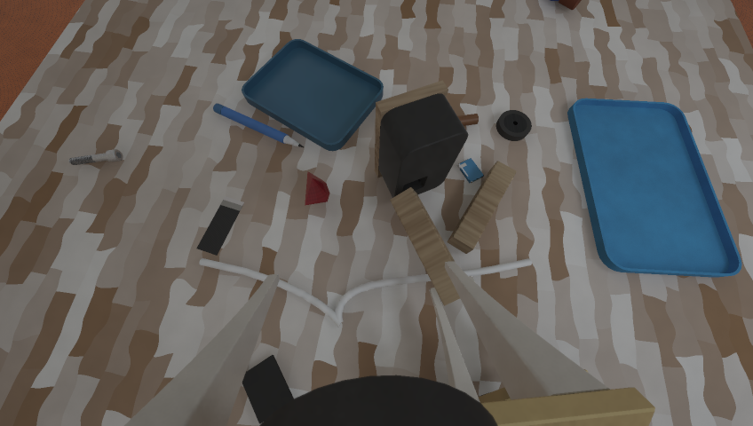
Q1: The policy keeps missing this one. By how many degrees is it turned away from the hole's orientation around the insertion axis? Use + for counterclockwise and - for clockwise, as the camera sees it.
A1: 23°
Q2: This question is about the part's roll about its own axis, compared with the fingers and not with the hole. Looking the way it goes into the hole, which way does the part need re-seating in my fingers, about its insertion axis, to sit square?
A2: Clockwise
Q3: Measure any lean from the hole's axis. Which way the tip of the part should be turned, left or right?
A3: It should be turned to the right.
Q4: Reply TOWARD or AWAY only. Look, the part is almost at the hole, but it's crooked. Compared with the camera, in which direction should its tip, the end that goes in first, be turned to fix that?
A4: TOWARD
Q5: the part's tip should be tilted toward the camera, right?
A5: yes
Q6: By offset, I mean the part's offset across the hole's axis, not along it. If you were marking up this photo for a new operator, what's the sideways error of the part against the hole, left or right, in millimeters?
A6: Left, 12.7 mm
